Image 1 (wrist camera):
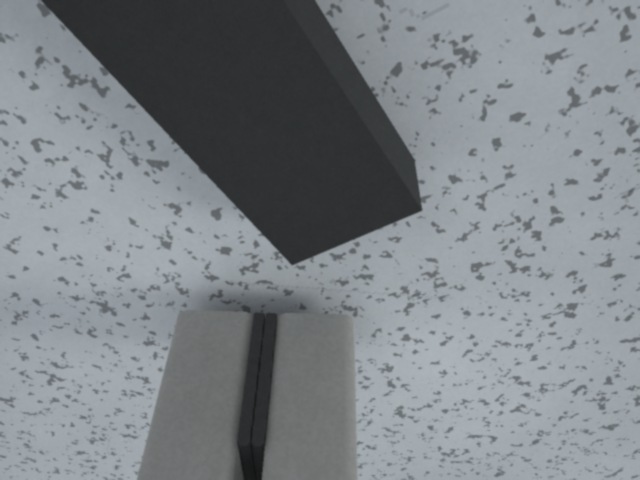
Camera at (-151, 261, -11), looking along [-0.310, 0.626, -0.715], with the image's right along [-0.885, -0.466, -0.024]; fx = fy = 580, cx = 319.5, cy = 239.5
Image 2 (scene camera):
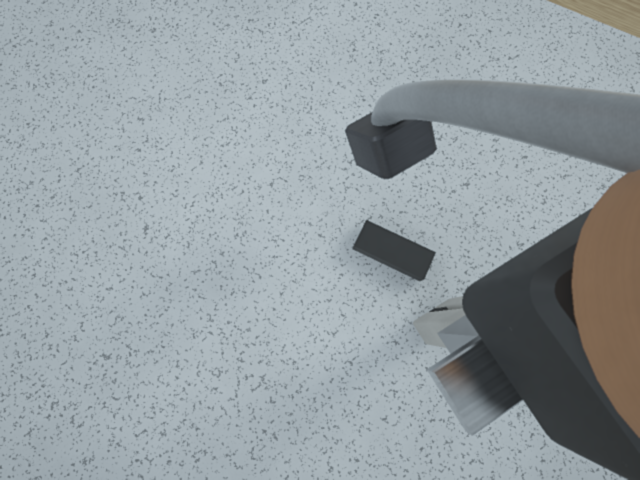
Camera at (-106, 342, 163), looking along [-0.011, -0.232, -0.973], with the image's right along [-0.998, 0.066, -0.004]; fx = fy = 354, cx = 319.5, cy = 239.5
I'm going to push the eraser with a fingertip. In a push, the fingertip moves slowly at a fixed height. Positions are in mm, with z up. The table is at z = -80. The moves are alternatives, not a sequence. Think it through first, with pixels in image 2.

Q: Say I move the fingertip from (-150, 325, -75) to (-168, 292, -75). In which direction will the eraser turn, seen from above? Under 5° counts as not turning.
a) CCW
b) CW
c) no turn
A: Center of mass: (393, 250)
Path: (385, 293) to (406, 244)
Looking along the push, its line passes 7 mm right of the center of mass.
Pushing on the right turns it counterclockwise.
Answer: a

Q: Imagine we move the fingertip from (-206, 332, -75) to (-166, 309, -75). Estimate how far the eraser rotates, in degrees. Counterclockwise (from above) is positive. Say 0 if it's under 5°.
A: Center of mass: (393, 250)
Path: (470, 298) to (406, 267)
Looking along the push, its line passes 7 mm left of the center of mass.
Pushing on the left turns it clockwise.
Answer: -22

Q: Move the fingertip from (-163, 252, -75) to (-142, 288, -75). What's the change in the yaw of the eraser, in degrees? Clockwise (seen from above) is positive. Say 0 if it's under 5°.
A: Center of mass: (393, 250)
Path: (392, 190) to (368, 240)
Looking along the push, its line passes 18 mm right of the center of mass.
Pushing on the right turns it counterclockwise.
Answer: -44

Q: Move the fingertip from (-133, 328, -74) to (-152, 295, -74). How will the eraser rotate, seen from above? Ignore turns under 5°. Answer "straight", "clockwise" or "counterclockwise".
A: Center of mass: (393, 250)
Path: (360, 299) to (383, 250)
Looking along the push, its line passes 6 mm left of the center of mass.
Pushing on the left turns it clockwise.
Answer: clockwise

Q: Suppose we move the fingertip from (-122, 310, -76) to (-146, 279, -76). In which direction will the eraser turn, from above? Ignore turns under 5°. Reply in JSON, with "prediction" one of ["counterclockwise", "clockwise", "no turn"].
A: Center of mass: (393, 250)
Path: (342, 273) to (372, 228)
Looking along the push, its line passes 20 mm left of the center of mass.
Pushing on the left turns it clockwise.
Answer: {"prediction": "clockwise"}
